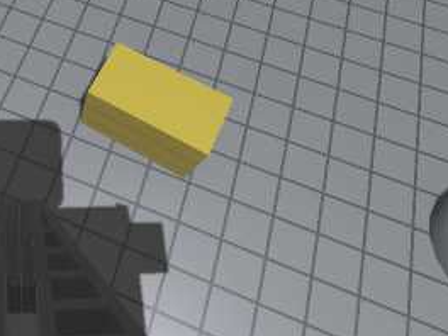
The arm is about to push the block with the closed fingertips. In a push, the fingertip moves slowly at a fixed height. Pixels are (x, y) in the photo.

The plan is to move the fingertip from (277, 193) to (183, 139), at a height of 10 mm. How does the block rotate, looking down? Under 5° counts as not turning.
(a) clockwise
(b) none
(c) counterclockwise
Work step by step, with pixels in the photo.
In the photo, it goes mostly left.
The center of mass is at (150, 111). Projected to the push's height, it's at (146, 117).
The push's line passes through the center of mass.
Pushing left, through the center of mass, slides it with almost no turn.
Answer: b
